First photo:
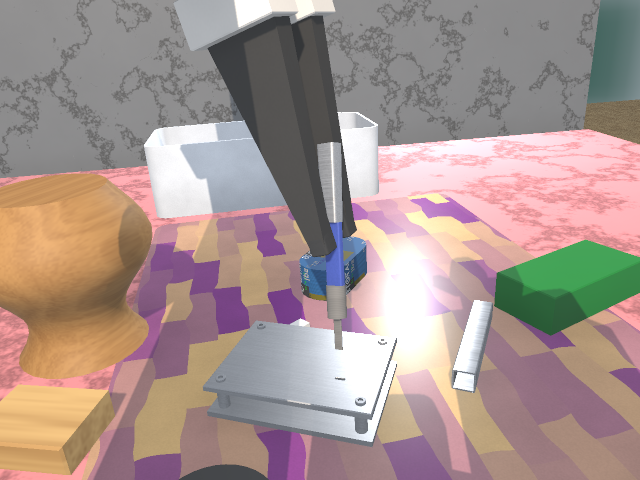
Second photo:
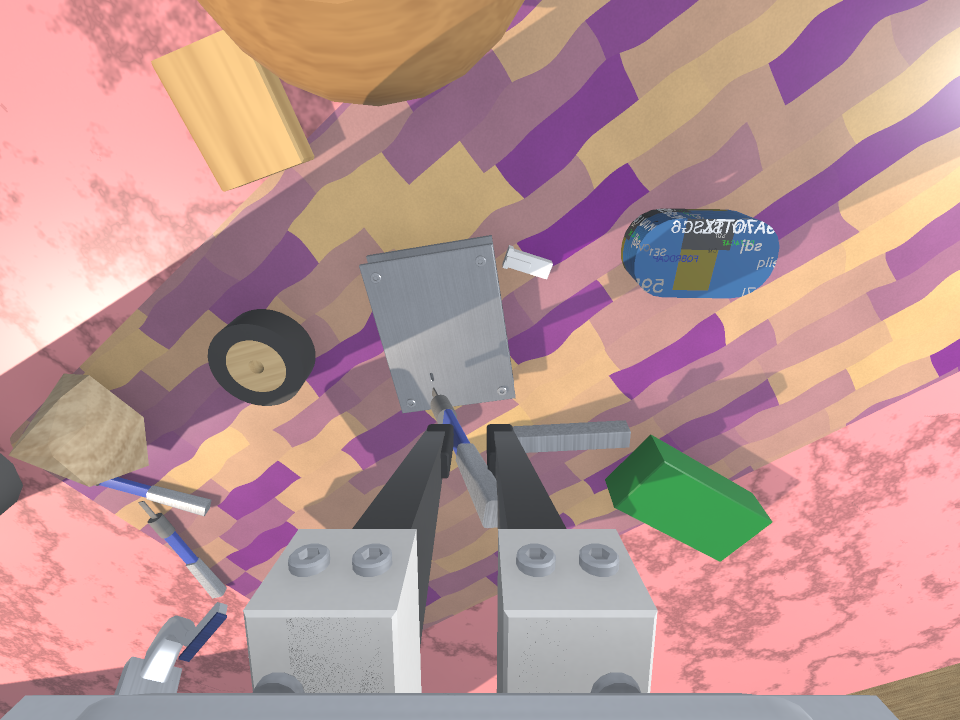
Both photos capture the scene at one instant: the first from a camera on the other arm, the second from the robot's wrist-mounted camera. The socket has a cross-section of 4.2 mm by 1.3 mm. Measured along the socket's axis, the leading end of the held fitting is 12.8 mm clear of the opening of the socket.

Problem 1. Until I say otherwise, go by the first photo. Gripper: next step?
Tilt the held fitting's rear end 19 degrees toward the viewer, pivoting on its tip. Roll it 19 degrees anticlockwise, as seen from its rear end. Shift the held fitting 1.9 mm toward the viewer. Then guide it straight in.

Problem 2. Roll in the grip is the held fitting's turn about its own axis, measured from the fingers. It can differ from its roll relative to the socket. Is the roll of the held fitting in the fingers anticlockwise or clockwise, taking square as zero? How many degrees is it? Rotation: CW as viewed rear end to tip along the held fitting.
Hard to tell from this view: somewhere between 18 degrees clockwise and 11 degrees anticlockwise. A closer look or another angle would help.
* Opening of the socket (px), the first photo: (340, 378)
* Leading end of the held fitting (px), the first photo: (338, 349)
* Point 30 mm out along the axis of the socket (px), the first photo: (336, 314)
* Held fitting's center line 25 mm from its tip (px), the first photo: (335, 287)
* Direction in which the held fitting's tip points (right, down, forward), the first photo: [0.05, 1.00, 0.05]
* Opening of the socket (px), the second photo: (432, 377)
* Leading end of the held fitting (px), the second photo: (433, 391)
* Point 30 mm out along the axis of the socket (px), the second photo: (424, 417)
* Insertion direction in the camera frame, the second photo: [0.01, -0.48, 0.88]
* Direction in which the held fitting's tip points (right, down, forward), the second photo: [-0.29, -0.32, 0.90]
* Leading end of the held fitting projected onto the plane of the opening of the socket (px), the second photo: (435, 375)
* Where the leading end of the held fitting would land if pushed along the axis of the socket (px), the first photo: (340, 375)
